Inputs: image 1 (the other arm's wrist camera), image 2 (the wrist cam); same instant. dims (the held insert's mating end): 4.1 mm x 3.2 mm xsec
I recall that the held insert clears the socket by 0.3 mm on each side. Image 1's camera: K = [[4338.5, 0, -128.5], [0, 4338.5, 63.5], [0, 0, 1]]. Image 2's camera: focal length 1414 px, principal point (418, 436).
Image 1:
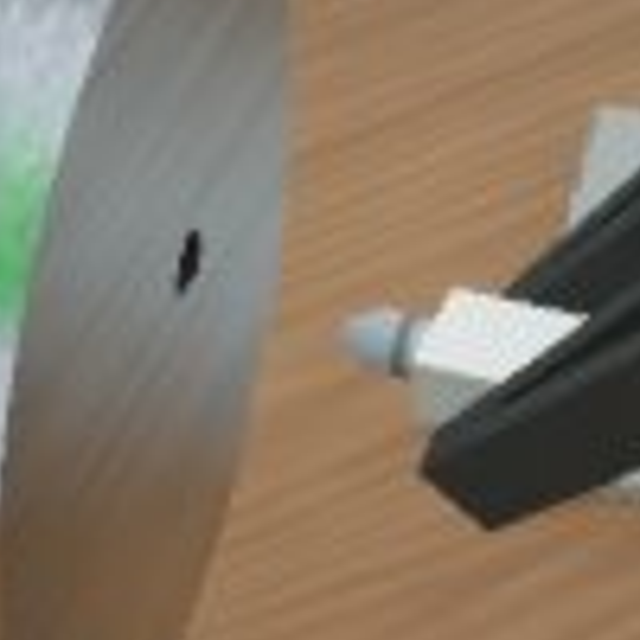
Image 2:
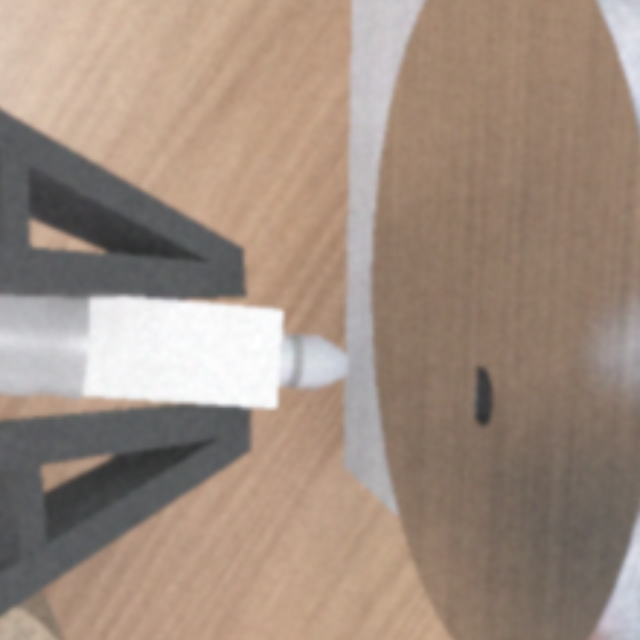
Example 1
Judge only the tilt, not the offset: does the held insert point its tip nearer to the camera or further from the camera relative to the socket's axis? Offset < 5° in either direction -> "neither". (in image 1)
Further
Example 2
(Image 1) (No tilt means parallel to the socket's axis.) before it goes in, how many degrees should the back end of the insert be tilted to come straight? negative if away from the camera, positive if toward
-6°
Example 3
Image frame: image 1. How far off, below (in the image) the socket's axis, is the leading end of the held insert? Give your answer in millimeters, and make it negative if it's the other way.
2.3
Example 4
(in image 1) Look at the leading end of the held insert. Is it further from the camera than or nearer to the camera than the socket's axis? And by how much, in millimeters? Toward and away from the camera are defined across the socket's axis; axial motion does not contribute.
Nearer, 1.8 mm
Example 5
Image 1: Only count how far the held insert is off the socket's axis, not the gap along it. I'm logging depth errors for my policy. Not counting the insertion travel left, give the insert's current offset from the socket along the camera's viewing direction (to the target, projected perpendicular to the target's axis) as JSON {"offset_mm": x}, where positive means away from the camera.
{"offset_mm": -1.8}
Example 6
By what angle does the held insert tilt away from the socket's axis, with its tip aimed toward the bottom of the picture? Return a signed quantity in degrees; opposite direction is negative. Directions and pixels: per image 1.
-2
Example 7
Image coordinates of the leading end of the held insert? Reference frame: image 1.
(345, 332)
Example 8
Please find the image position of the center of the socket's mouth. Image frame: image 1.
(188, 266)
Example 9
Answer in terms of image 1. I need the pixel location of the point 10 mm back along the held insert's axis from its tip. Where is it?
(494, 367)
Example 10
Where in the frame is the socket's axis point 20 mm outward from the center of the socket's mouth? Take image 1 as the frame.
(490, 322)
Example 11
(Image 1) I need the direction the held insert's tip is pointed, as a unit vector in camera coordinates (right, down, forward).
[-0.88, -0.19, 0.44]
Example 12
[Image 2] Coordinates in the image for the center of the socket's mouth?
(481, 396)
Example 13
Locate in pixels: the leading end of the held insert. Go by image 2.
(344, 365)
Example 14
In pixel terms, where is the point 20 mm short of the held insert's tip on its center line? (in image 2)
(86, 345)
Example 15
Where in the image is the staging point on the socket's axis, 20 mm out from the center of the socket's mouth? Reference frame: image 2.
(238, 407)
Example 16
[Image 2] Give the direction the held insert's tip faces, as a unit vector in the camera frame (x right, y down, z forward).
[0.93, 0.05, 0.38]
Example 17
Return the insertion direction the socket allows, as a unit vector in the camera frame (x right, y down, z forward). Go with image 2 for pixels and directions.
[0.94, -0.05, 0.32]
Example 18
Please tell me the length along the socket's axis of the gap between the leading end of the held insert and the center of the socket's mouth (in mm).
11.4 mm
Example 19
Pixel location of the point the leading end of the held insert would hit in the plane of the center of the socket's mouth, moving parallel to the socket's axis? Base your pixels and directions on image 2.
(478, 360)
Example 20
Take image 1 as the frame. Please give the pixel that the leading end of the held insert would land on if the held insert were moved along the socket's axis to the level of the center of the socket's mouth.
(175, 300)
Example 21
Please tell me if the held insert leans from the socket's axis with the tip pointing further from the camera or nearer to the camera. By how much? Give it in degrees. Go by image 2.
Further, 3°
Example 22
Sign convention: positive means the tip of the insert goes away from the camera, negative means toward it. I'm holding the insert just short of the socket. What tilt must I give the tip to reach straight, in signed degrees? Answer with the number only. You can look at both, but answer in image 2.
-3
